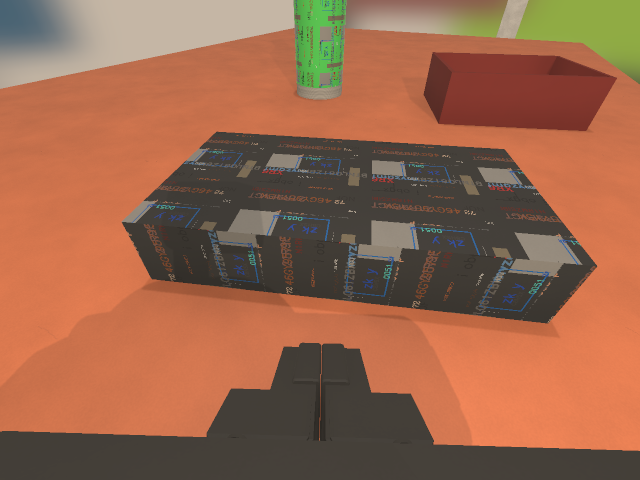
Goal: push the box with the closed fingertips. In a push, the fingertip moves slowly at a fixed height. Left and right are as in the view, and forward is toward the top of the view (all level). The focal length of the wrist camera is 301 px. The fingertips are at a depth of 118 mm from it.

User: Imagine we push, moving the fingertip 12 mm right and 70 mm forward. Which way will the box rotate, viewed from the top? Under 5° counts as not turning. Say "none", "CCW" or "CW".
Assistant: none
